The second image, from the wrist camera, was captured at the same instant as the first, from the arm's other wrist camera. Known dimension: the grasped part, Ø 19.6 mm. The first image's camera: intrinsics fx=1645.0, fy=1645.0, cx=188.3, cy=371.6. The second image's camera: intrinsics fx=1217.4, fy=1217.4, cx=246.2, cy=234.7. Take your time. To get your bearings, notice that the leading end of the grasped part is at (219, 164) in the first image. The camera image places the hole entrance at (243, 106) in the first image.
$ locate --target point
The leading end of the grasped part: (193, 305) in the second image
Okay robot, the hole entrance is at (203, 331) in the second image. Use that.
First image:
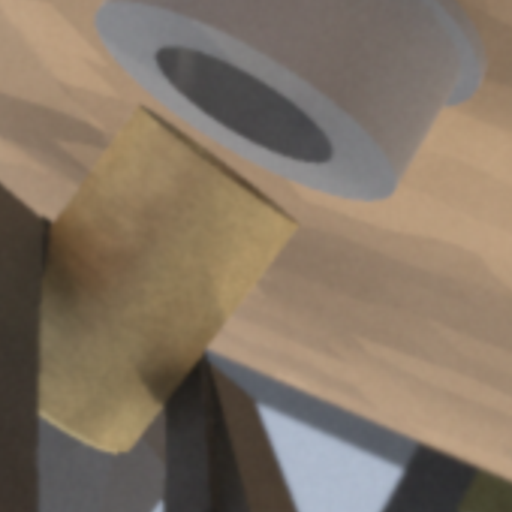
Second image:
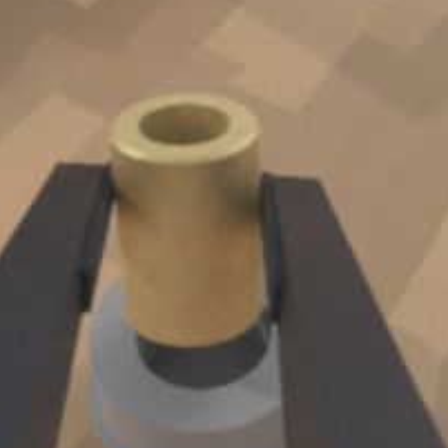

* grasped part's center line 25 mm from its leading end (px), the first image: (70, 366)
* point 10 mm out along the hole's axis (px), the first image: (192, 192)
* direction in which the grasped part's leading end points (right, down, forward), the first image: [0.60, -0.79, -0.16]
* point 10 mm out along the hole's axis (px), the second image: (198, 289)
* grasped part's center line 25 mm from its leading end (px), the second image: (185, 148)
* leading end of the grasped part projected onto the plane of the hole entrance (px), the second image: (197, 330)
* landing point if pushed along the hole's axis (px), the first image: (250, 112)
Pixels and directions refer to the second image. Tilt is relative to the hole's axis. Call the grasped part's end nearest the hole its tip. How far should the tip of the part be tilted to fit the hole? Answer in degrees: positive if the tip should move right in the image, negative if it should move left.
+4°
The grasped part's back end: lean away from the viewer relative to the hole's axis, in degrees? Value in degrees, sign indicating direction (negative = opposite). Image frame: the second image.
18
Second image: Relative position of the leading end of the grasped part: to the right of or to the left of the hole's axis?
left
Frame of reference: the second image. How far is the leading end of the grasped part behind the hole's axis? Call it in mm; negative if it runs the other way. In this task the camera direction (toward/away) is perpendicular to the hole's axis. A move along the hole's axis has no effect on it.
0.4
